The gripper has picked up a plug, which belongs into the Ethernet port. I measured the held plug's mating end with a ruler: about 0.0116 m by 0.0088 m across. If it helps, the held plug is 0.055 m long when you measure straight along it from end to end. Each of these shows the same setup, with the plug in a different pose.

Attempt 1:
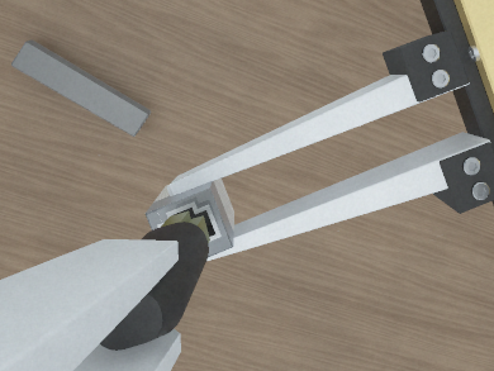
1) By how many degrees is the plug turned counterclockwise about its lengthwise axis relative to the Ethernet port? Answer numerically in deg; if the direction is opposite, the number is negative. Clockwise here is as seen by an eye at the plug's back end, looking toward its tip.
-5.7
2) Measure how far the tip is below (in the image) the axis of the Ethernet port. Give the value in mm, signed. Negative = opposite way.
-1.5
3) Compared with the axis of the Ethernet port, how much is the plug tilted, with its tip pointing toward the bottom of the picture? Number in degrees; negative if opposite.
-0.3
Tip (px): [185, 233]
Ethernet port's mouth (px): [189, 230]

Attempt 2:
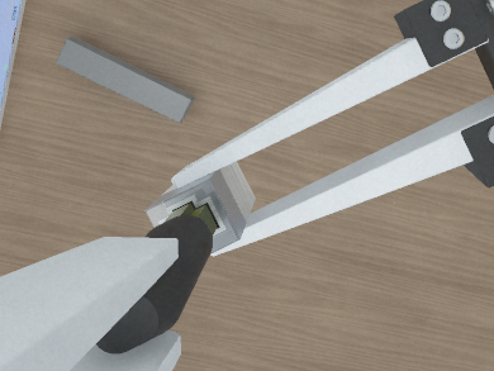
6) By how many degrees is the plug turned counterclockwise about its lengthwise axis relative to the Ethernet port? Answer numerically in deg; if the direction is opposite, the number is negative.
0.0
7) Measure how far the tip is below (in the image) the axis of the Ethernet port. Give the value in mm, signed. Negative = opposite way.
-0.1
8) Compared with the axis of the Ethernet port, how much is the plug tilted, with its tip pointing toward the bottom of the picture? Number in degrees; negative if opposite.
-0.4
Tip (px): [191, 225]
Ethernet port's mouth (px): [192, 225]

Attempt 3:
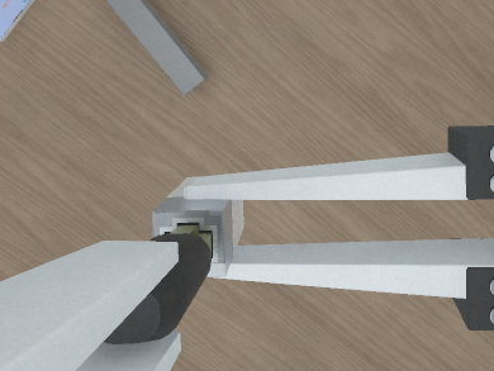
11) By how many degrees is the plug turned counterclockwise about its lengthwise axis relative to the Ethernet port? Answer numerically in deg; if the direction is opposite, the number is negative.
0.0
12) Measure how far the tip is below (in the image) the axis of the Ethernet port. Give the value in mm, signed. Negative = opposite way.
0.3
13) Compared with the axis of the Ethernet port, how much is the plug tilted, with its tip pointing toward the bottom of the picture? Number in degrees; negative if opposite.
6.4
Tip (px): [188, 246]
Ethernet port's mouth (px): [188, 244]

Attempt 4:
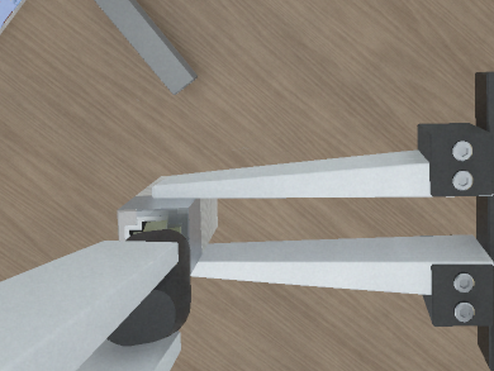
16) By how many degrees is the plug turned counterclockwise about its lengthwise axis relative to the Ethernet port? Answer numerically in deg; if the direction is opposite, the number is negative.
2.2
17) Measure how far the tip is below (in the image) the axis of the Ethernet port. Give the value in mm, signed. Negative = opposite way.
-1.2
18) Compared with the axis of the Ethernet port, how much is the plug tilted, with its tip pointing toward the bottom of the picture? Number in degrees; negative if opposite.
4.7
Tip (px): [158, 242]
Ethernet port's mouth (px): [153, 242]
